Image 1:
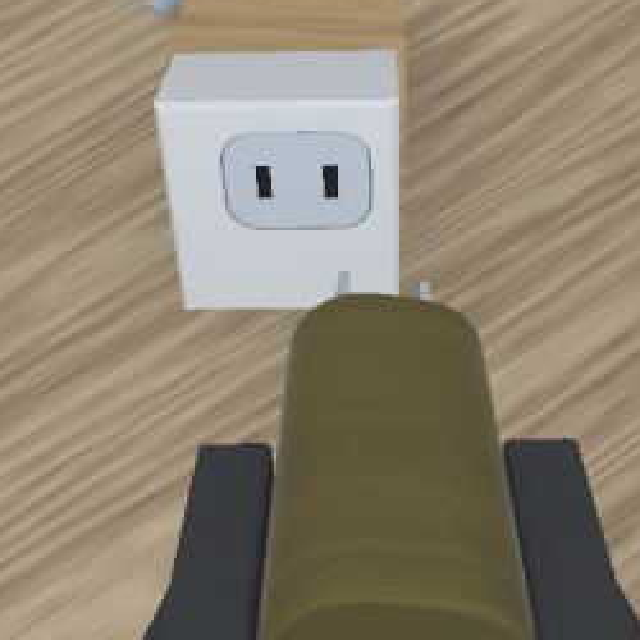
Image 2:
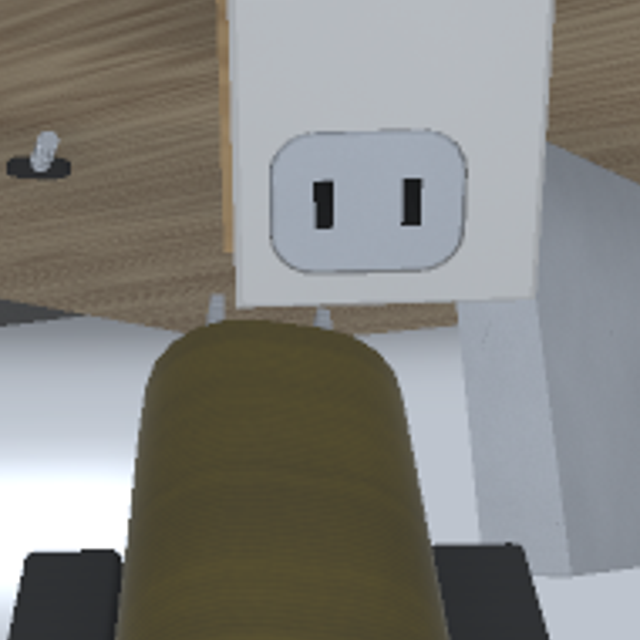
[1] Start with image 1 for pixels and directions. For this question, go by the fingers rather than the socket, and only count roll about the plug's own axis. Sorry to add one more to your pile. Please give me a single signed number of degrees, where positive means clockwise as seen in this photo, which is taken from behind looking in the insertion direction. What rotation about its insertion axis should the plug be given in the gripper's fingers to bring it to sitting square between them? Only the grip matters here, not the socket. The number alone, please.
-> -10

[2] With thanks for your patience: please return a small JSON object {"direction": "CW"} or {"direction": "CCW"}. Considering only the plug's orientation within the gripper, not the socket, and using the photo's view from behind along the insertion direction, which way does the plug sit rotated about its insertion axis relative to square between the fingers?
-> {"direction": "CW"}

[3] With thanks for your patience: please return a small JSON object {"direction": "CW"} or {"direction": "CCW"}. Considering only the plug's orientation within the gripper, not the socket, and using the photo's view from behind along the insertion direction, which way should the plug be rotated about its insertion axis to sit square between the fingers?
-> {"direction": "CCW"}

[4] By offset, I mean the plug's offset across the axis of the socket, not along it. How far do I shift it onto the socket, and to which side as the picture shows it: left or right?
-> 15.6 mm to the left

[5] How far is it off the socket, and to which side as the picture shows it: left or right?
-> 15.6 mm to the right

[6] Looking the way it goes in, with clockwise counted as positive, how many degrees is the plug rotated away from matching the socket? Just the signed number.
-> +10

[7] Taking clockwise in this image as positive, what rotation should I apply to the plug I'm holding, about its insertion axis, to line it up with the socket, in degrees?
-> -10°

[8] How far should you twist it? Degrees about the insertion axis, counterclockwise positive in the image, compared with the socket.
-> +10

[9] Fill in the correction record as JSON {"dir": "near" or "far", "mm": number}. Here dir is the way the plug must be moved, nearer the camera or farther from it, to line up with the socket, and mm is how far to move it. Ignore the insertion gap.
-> {"dir": "far", "mm": 1.3}

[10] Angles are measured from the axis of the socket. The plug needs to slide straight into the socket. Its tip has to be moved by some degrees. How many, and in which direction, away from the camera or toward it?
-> 4 degrees, toward the camera.
